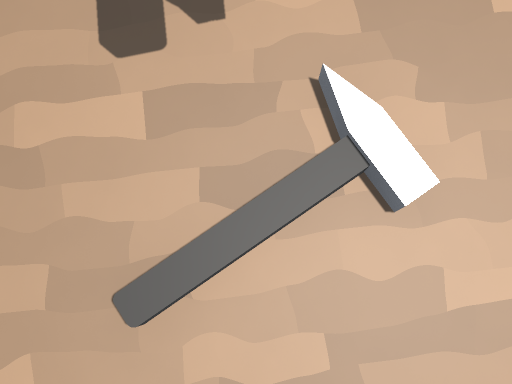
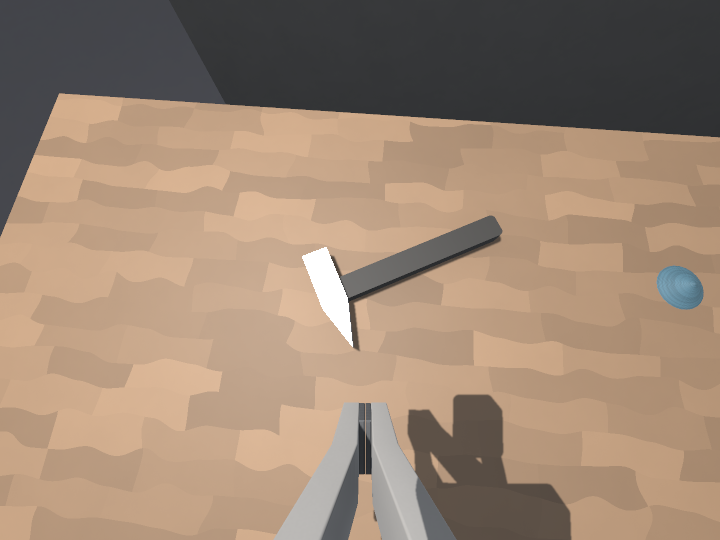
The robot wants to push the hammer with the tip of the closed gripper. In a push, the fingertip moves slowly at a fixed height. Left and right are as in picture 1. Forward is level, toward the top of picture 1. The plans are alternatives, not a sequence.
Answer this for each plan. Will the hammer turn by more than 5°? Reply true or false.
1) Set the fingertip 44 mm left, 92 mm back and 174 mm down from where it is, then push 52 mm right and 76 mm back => true
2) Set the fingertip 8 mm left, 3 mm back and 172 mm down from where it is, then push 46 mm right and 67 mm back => true
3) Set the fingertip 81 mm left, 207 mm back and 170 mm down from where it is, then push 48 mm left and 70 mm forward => true
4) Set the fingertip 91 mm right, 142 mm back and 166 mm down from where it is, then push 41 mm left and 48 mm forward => false
